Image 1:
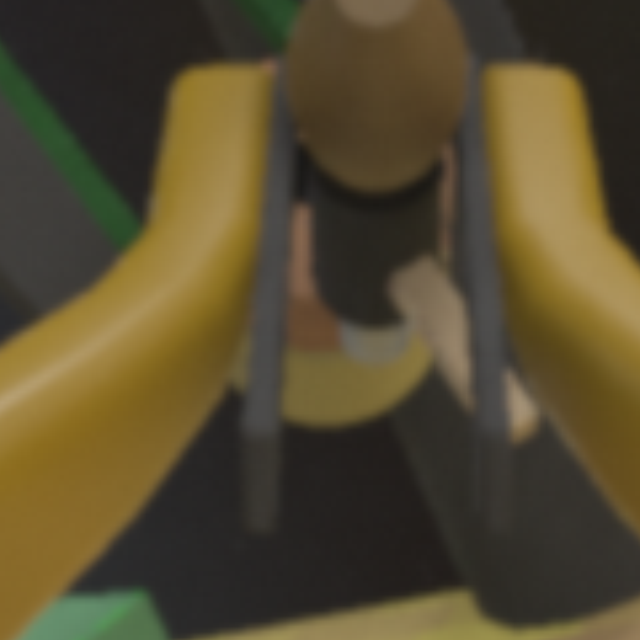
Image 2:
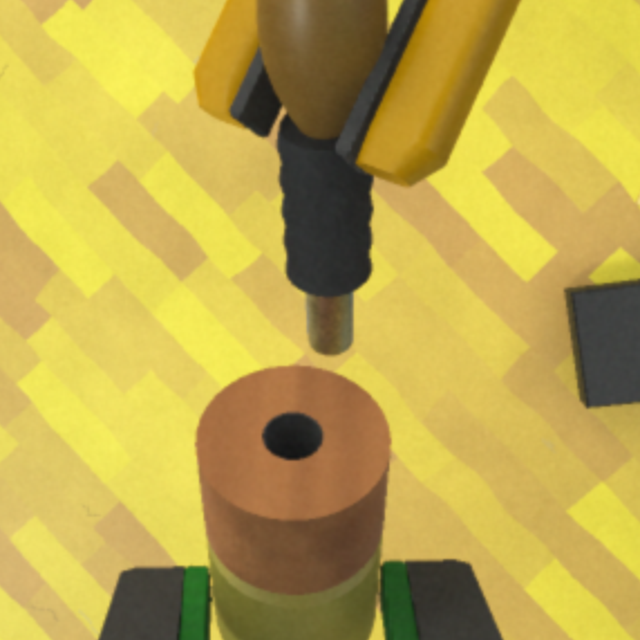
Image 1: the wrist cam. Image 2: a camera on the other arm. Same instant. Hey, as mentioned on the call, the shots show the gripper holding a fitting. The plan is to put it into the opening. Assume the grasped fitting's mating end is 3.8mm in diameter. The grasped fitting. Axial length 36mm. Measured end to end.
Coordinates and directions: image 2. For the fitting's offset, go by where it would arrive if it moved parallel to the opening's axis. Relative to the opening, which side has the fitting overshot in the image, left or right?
Right
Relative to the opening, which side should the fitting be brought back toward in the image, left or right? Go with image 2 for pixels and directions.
Left
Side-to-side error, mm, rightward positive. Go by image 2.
2.9 mm
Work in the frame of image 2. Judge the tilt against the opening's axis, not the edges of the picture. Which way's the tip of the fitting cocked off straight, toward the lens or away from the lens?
Away
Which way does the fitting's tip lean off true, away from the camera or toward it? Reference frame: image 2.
Away
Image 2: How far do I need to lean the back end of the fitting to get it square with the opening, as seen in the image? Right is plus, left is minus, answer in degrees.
2°
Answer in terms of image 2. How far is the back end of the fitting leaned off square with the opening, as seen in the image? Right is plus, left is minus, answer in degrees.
-2°
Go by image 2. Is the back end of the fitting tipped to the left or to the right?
left
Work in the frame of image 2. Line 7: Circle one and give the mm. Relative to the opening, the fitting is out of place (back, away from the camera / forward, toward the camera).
Back, away from the camera, 9.5 mm
